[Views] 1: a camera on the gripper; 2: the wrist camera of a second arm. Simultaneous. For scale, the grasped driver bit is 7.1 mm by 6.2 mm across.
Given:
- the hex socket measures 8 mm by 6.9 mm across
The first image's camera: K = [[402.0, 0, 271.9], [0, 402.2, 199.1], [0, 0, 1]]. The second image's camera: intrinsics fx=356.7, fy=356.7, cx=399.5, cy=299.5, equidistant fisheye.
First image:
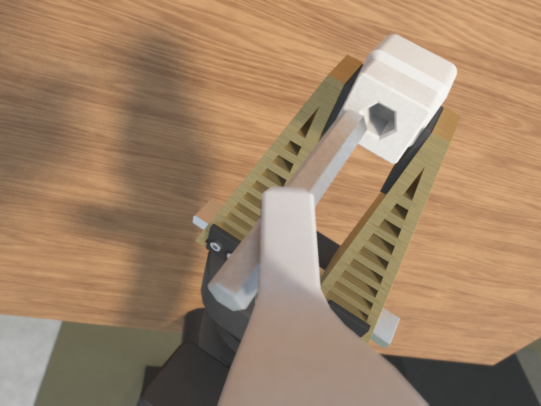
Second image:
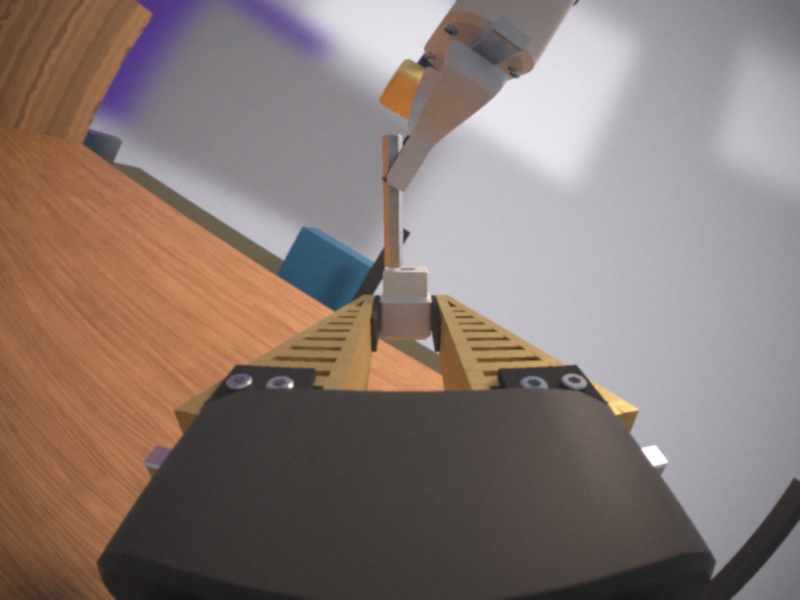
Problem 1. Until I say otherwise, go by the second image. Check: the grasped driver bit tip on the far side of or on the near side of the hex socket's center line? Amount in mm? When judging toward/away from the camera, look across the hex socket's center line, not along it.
Near side, 2 mm
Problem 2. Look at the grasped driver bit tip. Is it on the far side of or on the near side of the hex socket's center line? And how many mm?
Near side, 2 mm
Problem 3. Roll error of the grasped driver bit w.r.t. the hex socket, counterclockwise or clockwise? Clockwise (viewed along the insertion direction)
Counterclockwise
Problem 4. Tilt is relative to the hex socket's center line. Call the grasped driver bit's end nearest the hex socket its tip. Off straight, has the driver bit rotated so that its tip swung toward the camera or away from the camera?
Away from the camera
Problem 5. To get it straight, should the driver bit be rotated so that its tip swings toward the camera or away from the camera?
Toward the camera
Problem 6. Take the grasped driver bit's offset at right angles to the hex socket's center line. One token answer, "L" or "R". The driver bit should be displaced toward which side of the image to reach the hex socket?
R
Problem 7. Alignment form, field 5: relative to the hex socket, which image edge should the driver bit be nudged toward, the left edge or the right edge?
Right edge
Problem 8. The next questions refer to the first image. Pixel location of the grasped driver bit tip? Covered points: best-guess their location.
[353, 122]
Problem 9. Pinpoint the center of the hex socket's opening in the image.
[377, 121]
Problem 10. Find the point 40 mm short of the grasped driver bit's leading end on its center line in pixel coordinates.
[258, 253]
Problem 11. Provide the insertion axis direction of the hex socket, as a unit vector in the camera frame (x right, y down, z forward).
[0.47, -0.55, 0.69]
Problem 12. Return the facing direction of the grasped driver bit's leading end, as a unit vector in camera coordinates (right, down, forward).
[0.51, -0.66, 0.56]
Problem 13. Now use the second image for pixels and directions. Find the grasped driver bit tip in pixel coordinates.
[393, 266]
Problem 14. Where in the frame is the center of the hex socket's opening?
[405, 268]
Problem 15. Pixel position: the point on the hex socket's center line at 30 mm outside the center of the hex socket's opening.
[405, 192]
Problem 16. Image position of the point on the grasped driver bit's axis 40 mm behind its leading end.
[392, 161]
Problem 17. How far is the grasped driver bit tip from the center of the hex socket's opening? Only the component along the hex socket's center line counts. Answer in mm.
1 mm
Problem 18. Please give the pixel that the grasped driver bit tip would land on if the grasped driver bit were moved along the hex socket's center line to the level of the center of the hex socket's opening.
[393, 269]
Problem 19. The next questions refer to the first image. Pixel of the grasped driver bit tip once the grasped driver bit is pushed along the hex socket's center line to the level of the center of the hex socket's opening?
[355, 119]
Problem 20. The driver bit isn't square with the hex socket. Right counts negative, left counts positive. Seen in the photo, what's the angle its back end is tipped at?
3°
